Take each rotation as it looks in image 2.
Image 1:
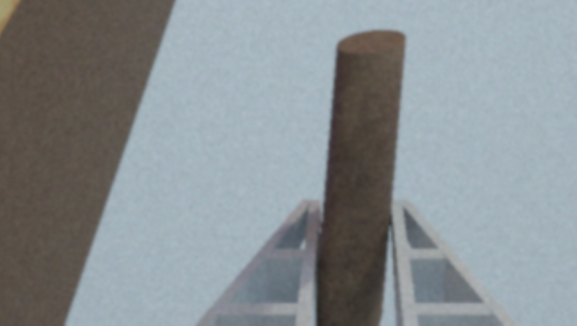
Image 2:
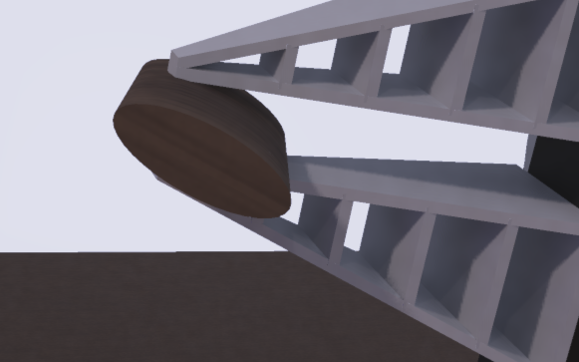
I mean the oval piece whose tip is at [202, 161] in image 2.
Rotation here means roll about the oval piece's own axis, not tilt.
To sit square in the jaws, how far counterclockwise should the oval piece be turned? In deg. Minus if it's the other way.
18
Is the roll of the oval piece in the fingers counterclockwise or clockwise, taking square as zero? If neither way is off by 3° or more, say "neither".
clockwise
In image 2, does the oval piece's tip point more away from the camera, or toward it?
toward
